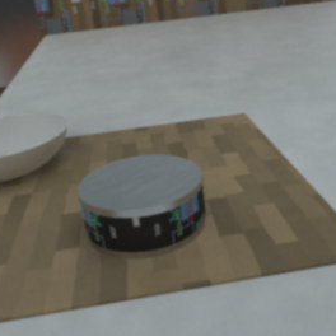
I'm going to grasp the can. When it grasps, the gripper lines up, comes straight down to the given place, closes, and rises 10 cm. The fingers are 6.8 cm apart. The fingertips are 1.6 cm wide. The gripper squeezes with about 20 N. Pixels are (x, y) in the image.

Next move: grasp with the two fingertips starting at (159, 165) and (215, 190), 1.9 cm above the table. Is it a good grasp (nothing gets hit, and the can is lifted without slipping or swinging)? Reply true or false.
false
